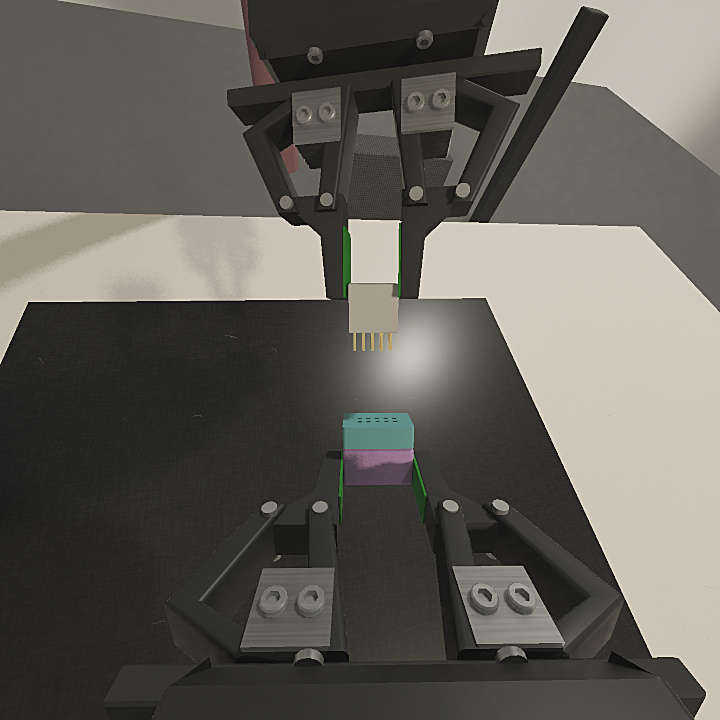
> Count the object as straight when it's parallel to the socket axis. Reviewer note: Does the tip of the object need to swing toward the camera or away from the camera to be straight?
The tip needs to swing 7° toward the camera.

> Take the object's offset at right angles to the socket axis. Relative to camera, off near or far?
Far

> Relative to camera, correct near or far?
Near

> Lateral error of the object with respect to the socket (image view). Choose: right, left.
Left

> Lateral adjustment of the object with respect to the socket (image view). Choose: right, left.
Right

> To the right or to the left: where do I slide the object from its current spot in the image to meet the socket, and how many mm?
To the right, 2.1 mm
